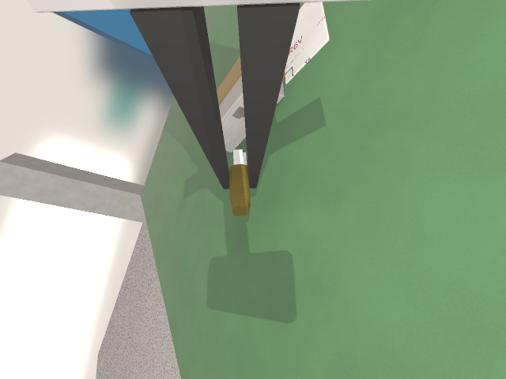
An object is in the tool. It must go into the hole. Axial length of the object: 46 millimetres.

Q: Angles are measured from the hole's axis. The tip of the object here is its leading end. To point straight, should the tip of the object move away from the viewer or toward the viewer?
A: toward
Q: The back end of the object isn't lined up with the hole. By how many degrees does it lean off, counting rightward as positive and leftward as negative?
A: +2°
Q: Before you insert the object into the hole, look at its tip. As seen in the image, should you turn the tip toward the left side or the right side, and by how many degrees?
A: The right side, 2 degrees
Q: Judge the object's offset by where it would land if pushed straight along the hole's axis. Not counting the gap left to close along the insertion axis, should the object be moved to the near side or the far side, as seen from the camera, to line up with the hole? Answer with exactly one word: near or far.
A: far
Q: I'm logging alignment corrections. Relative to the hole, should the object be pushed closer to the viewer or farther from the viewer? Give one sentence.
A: It should be pushed farther from the viewer.
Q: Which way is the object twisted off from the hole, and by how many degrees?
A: Counterclockwise, 35°
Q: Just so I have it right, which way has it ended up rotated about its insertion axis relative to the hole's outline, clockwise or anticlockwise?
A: Anticlockwise
